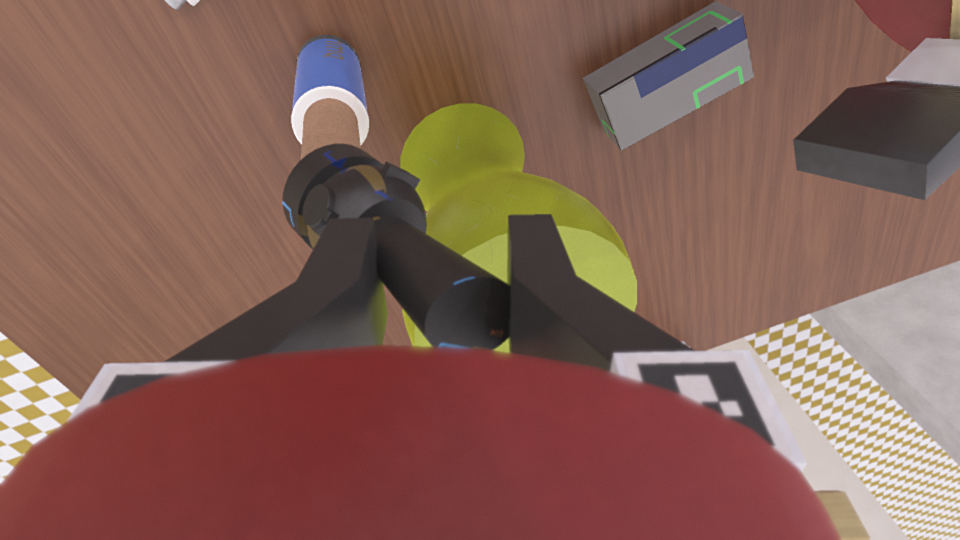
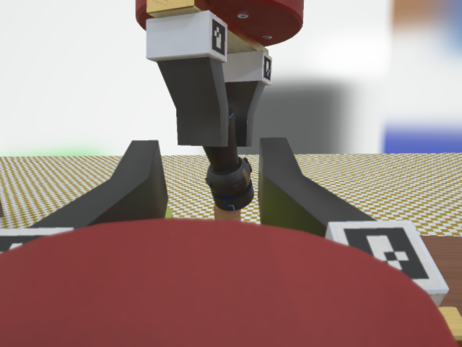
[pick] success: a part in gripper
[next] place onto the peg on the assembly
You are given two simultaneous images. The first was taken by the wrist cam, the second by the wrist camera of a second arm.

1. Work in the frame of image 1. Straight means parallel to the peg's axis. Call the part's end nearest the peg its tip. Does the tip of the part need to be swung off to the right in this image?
Yes.
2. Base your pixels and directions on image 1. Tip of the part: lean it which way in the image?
Right
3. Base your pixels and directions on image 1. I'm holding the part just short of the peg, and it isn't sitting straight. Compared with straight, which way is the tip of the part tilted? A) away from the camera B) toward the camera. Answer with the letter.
A
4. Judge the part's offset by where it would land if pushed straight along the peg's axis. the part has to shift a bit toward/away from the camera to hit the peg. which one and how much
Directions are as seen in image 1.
away, 6 mm
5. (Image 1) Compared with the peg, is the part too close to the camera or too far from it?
Too close
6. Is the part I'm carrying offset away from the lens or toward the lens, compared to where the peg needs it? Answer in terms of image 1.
It's offset toward the lens.
